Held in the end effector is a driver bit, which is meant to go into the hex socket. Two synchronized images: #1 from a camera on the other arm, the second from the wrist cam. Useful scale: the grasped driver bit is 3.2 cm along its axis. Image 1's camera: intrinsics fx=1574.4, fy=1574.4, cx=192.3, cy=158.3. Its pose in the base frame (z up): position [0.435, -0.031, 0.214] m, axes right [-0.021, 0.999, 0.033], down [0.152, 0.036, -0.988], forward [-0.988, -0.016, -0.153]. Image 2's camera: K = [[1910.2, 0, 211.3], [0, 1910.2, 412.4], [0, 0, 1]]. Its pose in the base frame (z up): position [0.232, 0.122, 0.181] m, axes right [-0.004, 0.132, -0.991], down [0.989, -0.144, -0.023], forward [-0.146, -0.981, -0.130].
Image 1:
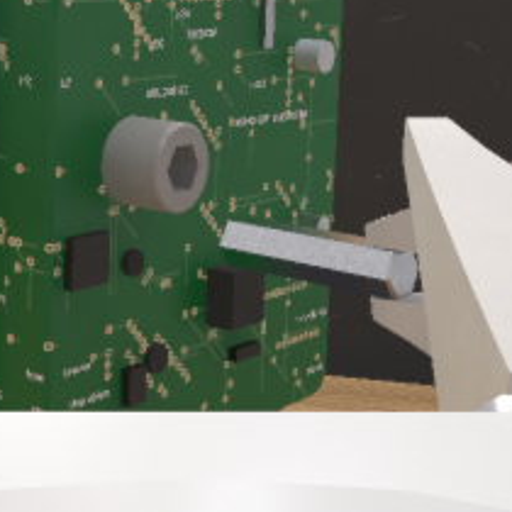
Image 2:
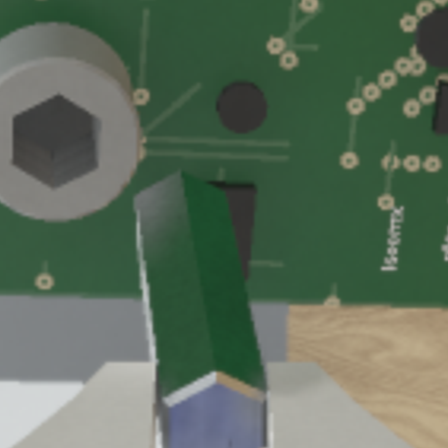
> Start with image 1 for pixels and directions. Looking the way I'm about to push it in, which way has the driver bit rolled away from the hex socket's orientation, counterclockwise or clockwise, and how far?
Counterclockwise, 5°.

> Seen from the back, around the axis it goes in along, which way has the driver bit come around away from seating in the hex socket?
Counterclockwise

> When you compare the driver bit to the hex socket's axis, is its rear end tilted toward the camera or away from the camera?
toward

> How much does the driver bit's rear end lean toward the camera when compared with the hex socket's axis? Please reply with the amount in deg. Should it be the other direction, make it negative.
5

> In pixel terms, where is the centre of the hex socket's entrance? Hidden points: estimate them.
(183, 168)

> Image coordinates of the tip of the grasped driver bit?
(234, 239)

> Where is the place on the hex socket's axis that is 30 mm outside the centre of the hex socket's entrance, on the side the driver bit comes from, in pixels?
(343, 192)

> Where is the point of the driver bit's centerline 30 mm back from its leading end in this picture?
(393, 271)

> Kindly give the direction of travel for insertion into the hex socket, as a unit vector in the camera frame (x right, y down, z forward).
[-0.80, -0.12, 0.58]

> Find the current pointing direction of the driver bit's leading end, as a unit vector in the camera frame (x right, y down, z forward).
[-0.74, -0.12, 0.66]

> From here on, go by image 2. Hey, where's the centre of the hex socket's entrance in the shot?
(56, 142)

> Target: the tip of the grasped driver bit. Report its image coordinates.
(180, 214)

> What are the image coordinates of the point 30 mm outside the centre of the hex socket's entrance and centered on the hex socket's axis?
(70, 279)

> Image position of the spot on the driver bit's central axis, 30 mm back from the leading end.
(213, 411)

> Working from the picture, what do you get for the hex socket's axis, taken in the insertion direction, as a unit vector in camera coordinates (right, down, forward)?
[-0.11, -0.45, 0.89]

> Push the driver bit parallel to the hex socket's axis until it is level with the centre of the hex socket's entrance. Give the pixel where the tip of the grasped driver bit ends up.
(167, 165)

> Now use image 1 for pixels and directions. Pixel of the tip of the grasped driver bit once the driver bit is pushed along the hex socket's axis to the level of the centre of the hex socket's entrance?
(175, 229)

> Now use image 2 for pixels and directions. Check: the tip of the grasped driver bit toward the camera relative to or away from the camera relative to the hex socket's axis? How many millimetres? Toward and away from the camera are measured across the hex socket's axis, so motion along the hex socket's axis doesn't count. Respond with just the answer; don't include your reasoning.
away, 3.8 mm

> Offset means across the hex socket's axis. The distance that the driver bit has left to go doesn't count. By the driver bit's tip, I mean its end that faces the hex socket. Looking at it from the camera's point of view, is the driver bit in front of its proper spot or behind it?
behind
